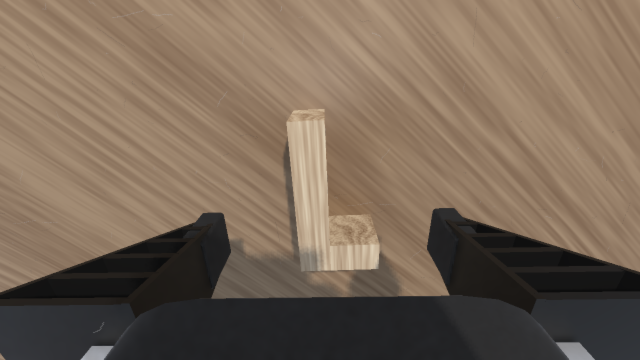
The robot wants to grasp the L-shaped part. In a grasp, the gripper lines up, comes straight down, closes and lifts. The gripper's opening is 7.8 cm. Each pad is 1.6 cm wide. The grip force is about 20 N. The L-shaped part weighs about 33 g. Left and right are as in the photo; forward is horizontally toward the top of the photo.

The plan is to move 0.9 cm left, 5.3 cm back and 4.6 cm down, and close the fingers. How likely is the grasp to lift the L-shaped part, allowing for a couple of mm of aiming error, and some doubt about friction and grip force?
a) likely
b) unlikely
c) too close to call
c

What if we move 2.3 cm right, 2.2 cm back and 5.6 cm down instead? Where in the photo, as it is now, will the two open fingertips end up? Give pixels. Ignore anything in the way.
[299, 210] and [428, 207]

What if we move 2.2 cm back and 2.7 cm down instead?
[250, 238] and [403, 235]
